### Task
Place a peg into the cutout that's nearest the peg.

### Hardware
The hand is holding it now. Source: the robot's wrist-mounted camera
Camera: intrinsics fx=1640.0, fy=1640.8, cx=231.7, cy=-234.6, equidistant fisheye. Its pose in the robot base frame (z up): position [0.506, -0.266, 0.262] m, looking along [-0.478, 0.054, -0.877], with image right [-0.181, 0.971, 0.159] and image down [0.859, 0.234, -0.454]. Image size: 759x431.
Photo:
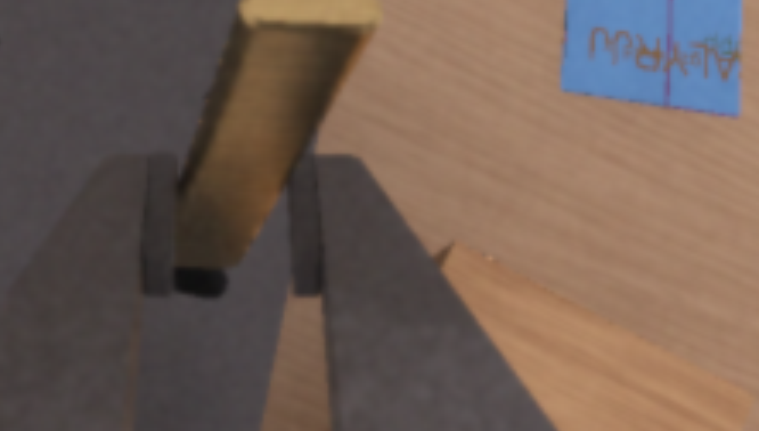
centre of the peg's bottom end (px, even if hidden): [198, 252]
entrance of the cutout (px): [186, 276]
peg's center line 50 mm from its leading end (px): [265, 110]
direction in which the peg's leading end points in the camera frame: [-0.12, 0.49, 0.86]
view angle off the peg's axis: 14°
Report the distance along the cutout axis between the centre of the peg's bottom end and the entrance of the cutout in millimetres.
Unclear from nearly end-on: about 22 to 43 mm. A side view would settle it.
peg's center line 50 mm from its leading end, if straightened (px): [291, 136]
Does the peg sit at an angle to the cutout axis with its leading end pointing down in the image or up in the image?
down
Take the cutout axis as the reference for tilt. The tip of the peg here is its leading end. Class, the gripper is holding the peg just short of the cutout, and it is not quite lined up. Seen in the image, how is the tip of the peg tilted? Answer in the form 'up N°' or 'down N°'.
down 2°
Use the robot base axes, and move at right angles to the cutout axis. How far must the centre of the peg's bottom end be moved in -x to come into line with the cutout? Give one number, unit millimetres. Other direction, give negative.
3.0
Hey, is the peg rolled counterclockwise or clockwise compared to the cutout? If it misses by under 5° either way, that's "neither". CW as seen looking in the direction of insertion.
counterclockwise
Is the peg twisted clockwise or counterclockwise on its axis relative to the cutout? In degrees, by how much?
counterclockwise, 11°
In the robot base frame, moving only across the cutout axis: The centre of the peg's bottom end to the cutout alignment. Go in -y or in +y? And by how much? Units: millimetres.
+y, 2.2 mm
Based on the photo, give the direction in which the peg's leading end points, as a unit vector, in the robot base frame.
[0.03, 0.05, -1.00]
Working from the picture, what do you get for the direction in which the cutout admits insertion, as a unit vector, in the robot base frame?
[0.00, 0.00, -1.00]
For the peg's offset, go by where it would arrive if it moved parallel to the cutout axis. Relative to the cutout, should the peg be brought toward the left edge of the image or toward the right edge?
It should be brought toward the right edge.
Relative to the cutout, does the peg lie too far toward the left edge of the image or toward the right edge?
It lies too far toward the left edge.
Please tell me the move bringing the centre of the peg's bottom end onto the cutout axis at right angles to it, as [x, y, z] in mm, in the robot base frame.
[-3.0, 2.2, 0.0]
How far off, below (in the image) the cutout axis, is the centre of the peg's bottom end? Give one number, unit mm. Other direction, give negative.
2.6
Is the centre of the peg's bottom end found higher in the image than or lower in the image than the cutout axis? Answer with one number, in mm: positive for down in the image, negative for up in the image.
2.6
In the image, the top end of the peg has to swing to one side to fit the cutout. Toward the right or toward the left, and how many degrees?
Toward the right, 2°
